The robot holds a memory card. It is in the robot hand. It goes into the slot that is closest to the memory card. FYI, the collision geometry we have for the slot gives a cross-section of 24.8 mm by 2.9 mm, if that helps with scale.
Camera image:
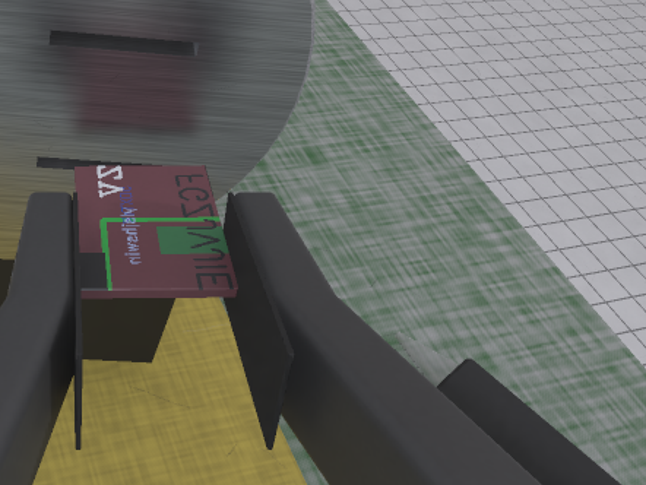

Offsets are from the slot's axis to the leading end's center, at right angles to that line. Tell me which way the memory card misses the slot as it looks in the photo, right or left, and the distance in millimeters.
Right, 7 millimeters
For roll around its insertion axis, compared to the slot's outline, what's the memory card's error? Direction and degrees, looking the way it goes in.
Counterclockwise 6°
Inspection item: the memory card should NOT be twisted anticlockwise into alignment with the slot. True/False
True
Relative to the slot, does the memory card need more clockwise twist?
Yes.
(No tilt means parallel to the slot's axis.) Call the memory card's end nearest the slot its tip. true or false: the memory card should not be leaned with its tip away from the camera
true
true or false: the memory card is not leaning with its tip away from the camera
false
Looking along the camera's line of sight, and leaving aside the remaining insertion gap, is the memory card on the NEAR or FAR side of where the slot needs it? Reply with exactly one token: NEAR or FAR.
NEAR
